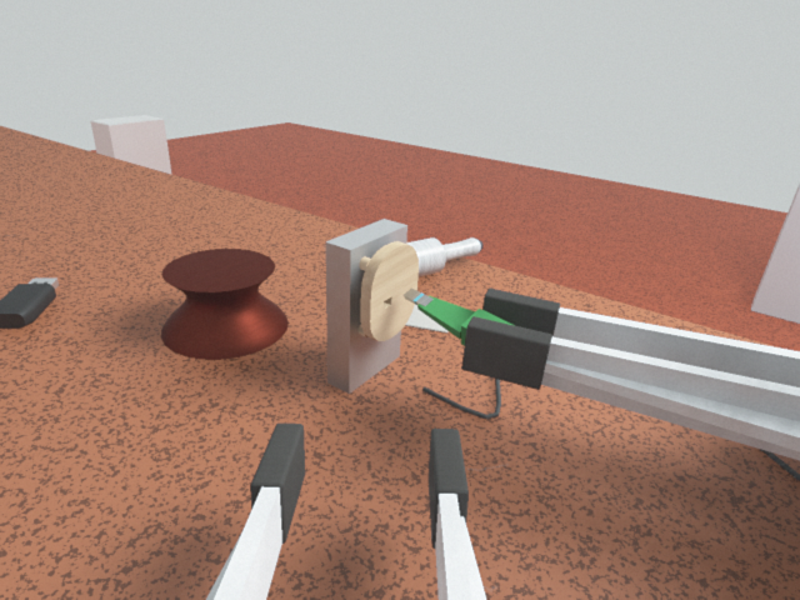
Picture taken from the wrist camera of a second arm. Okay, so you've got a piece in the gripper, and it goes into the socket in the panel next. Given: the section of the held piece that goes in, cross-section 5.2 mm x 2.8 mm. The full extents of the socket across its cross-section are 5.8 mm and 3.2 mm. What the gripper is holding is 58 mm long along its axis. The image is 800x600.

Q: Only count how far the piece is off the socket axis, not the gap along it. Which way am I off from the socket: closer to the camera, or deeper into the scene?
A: Deeper into the scene.

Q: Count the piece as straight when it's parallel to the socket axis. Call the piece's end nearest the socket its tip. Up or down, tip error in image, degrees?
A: Up 7°

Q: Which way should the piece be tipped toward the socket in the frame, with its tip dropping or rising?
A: dropping

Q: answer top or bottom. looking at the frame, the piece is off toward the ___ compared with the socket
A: top

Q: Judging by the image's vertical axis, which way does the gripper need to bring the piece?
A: Down

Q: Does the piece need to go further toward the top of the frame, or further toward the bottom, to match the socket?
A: Further toward the bottom
